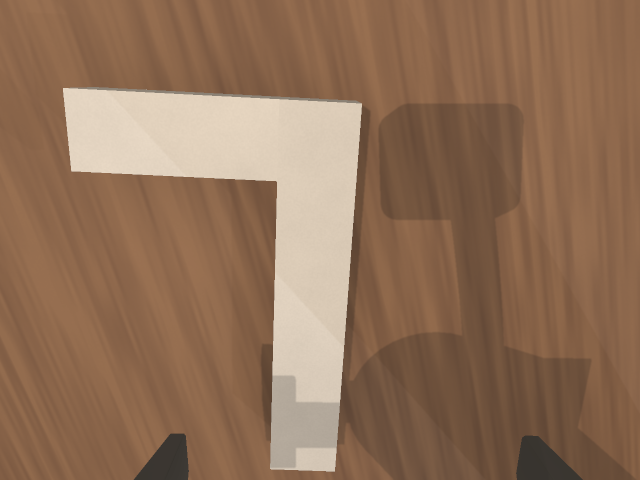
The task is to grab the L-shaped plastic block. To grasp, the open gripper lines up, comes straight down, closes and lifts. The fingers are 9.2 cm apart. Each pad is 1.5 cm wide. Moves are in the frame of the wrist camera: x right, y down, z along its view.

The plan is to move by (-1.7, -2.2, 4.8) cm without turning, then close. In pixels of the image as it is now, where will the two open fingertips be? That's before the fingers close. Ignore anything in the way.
(177, 338) and (423, 340)

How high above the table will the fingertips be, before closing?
2.7 cm

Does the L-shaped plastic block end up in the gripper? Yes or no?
No
